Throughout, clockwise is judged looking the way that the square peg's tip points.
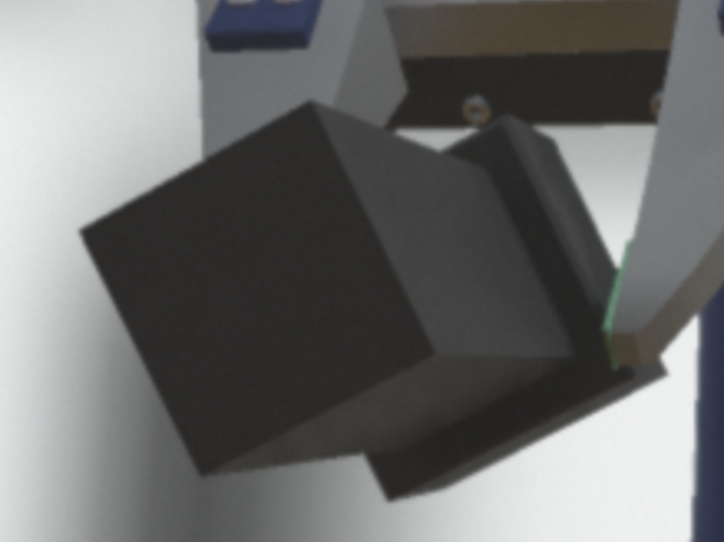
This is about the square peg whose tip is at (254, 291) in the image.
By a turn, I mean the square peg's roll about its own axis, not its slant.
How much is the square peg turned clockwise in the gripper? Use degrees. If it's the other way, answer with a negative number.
27
